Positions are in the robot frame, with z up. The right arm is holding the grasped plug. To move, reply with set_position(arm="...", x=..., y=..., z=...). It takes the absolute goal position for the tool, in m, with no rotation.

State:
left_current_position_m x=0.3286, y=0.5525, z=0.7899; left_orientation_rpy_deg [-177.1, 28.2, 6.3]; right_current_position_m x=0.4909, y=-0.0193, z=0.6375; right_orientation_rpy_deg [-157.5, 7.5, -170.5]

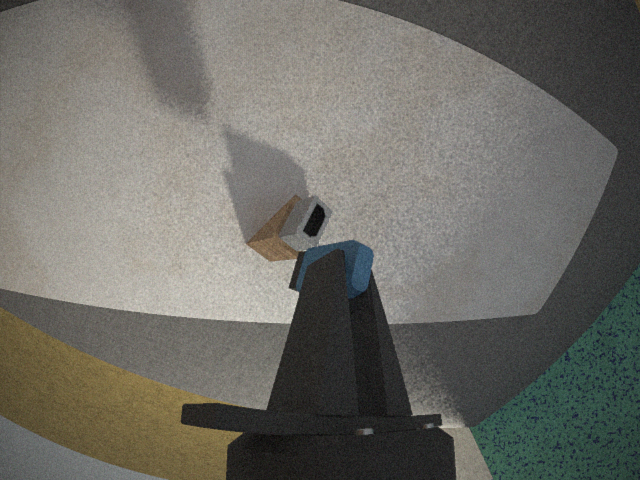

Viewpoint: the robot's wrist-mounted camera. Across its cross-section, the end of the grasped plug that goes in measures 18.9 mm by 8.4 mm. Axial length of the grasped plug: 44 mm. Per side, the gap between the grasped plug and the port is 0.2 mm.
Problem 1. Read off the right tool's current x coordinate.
0.4909 m
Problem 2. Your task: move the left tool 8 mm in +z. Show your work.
Now at x=0.3286, y=0.5525, z=0.7899
Move by x=0.0000, y=0.0000, z=0.0080
x: 0.3286 + 0.0000 = 0.3286
y: 0.5525 + 0.0000 = 0.5525
z: 0.7899 + 0.0080 = 0.7979
=> set_position(arm="left", x=0.3286, y=0.5525, z=0.7979)
